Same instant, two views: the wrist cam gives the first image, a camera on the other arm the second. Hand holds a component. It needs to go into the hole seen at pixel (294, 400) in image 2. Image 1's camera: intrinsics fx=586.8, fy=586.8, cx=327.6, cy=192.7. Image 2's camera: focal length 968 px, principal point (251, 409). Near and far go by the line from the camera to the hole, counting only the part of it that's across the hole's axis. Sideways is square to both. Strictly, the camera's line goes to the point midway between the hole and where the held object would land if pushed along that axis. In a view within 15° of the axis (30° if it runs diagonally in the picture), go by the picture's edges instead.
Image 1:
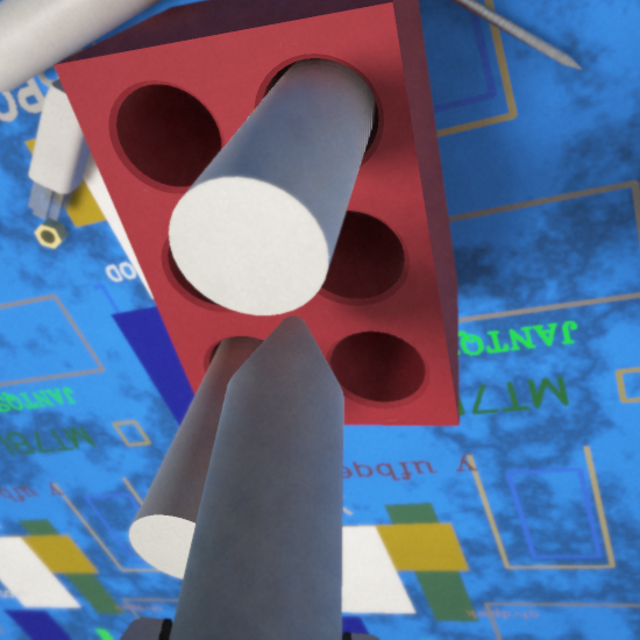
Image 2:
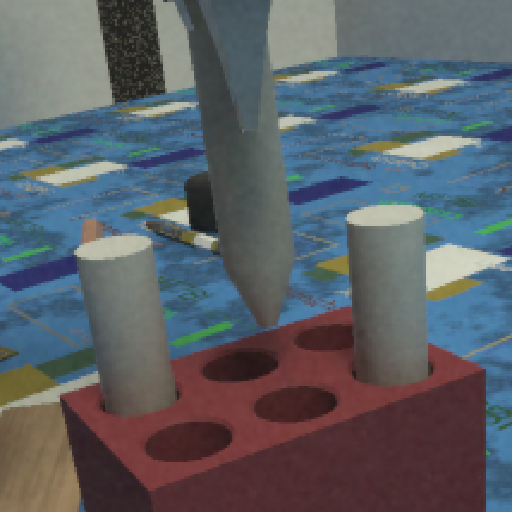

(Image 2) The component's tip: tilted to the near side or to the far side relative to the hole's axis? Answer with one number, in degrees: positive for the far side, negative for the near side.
-9
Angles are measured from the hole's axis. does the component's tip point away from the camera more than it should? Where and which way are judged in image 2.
no
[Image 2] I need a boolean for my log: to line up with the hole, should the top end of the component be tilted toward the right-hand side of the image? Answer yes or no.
yes
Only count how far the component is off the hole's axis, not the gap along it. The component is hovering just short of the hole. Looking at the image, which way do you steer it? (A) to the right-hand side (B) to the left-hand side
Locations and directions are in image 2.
A
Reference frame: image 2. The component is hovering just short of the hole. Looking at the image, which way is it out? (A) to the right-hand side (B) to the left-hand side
B
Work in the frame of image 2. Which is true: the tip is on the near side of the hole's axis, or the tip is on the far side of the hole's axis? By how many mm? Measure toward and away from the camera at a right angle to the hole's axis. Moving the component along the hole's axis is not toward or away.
23.5 mm to the far side
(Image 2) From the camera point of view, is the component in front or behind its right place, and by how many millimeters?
Behind, 23.5 mm
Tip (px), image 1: (293, 325)
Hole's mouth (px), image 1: (213, 269)
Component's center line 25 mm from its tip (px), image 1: (282, 420)
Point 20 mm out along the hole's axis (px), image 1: (181, 323)
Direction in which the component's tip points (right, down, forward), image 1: [0.03, -0.49, 0.87]
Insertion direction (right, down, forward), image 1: [0.18, -0.48, 0.86]
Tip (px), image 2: (268, 325)
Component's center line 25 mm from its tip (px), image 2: (257, 246)
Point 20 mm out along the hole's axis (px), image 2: (288, 338)
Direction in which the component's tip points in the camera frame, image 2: [0.14, 0.94, 0.30]
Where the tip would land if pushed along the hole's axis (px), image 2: (273, 370)
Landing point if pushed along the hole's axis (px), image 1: (308, 283)
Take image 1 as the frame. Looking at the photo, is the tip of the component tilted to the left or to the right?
To the left.
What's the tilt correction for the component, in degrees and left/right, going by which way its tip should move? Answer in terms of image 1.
8° right
